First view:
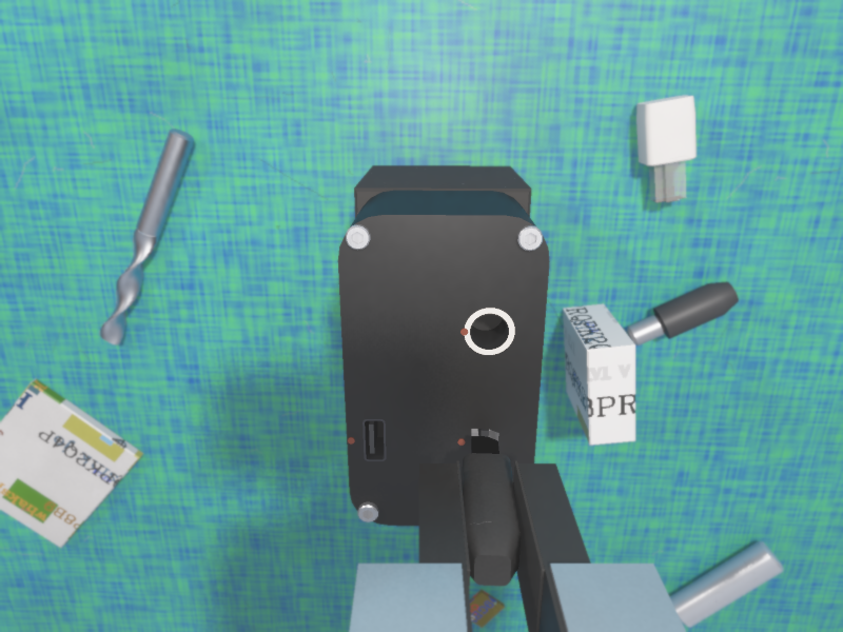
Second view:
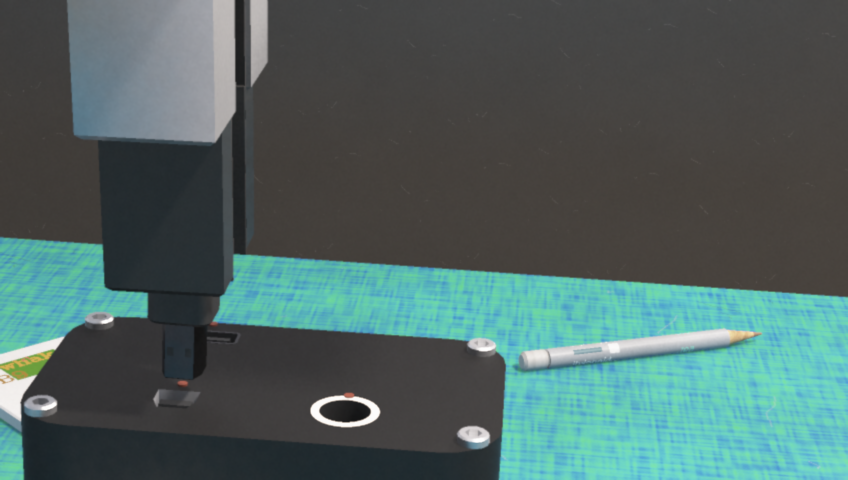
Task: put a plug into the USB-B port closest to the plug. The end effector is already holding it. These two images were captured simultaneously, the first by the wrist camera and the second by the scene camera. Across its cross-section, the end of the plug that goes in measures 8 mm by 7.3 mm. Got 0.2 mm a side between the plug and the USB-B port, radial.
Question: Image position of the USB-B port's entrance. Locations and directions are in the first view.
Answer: (484, 441)
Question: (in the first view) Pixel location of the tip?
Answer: (484, 448)
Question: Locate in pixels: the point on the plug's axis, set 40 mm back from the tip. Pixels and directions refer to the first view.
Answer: (491, 549)
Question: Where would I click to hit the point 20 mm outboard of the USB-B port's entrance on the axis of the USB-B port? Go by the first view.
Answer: (490, 484)
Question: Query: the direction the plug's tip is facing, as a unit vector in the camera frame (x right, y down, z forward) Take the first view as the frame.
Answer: [0.06, -0.33, 0.94]
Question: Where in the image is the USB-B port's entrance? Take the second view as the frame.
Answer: (175, 398)
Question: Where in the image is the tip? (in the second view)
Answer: (182, 372)
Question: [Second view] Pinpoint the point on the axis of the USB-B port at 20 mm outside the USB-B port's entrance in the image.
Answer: (174, 305)
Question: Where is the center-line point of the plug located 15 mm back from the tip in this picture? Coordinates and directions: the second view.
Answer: (184, 300)
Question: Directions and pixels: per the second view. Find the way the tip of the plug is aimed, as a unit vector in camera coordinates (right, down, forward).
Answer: [-0.07, 0.95, 0.30]
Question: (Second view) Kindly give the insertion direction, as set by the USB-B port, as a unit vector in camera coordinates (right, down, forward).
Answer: [-0.04, 0.94, 0.34]
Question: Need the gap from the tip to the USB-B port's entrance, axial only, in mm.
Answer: 5.6 mm
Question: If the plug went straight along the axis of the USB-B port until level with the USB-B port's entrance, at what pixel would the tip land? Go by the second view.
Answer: (182, 398)
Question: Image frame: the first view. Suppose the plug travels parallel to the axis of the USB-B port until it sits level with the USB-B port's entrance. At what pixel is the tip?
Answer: (482, 437)
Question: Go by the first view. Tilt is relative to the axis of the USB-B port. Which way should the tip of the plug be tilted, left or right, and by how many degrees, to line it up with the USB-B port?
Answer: Left, 2.0 degrees
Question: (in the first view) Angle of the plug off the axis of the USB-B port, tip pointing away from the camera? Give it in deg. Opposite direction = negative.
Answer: 1.4
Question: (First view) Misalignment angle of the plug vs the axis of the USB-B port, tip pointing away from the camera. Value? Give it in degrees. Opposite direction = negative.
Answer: 1.4
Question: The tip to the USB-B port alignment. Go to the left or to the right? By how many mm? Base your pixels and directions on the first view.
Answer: Right, 0.4 mm
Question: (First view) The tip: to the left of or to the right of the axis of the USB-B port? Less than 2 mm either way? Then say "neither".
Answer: neither
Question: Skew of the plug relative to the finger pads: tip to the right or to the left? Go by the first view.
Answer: Right
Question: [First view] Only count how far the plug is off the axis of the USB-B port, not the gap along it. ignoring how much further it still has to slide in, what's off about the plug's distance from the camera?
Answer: it's too close
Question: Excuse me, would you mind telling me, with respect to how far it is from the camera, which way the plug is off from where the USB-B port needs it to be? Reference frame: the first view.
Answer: Too near the camera
